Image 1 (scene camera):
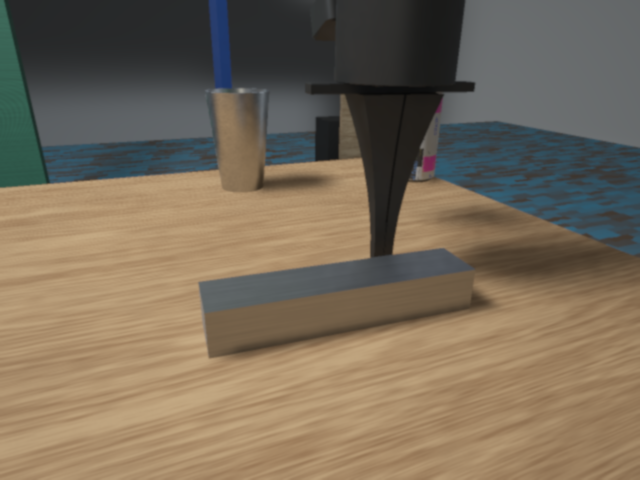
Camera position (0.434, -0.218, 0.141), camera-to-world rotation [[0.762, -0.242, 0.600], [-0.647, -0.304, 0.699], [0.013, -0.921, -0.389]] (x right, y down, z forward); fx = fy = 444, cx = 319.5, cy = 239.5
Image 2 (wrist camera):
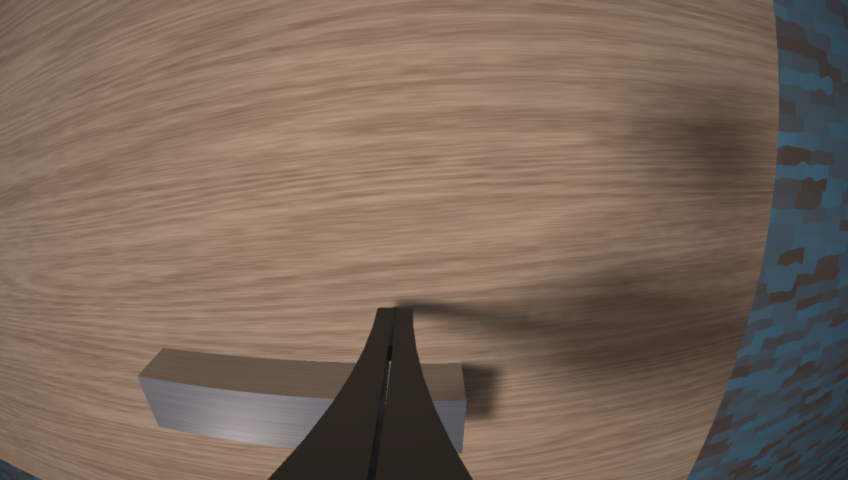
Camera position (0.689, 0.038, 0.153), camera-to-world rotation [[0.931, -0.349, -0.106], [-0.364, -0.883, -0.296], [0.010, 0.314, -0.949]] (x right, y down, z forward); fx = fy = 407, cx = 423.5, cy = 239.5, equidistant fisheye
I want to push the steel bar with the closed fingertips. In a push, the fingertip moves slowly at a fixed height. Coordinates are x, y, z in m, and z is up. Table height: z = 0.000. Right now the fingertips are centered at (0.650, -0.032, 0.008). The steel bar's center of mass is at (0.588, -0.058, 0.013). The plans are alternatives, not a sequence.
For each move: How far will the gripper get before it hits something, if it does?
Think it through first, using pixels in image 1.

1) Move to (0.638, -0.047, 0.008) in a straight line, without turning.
Path of the gripper's tip: (380, 259) to (384, 272)
Height above the table: 0.008 m to 0.008 m
Nothing is in the way.
Answer: All the way

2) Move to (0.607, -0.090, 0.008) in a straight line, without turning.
Path of the gripper's tip: (380, 259) to (404, 316)
Height above the table: 0.008 m to 0.008 m
After 0.028 m, a finger hits the steel bar at (392, 254).
Answer: About 0.028 m

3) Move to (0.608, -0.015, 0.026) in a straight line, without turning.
Path of the gripper's tip: (380, 259) to (319, 243)
Height above the table: 0.008 m to 0.026 m
Nothing is in the way.
Answer: All the way

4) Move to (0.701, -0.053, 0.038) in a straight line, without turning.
Path of the gripper's tip: (380, 259) to (452, 212)
Height above the table: 0.008 m to 0.038 m
Nothing is in the way.
Answer: All the way
